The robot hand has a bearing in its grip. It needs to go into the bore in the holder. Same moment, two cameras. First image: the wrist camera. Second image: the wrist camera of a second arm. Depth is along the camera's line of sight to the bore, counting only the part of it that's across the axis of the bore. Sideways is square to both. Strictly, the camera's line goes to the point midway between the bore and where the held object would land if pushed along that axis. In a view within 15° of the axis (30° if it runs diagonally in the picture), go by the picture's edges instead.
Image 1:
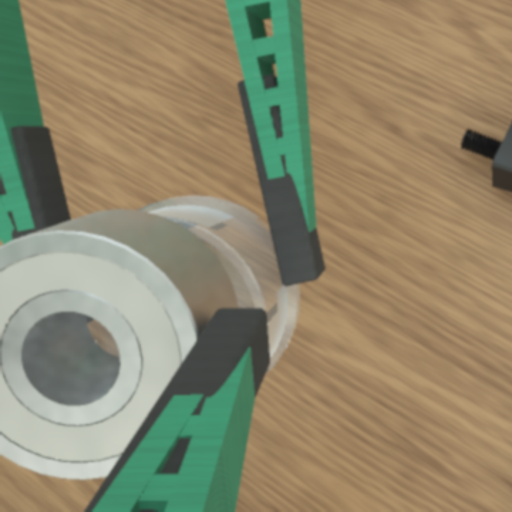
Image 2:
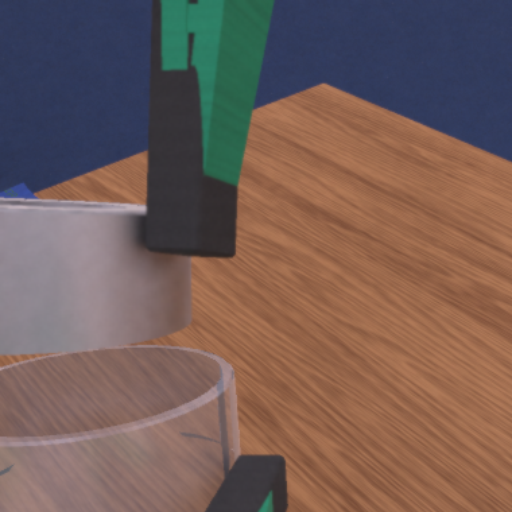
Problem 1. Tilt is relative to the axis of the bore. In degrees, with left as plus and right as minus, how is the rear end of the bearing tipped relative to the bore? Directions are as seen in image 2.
-4°
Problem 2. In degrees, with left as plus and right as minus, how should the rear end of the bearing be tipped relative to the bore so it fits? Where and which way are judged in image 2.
+4°
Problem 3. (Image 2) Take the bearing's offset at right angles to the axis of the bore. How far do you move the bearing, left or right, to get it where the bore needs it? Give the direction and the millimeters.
3.9 mm right
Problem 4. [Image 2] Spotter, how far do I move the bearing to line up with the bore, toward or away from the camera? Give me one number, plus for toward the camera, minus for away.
-3.1 mm
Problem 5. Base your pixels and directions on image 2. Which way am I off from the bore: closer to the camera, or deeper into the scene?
Closer to the camera.
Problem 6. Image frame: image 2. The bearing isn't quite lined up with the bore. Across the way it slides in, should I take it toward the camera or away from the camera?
away
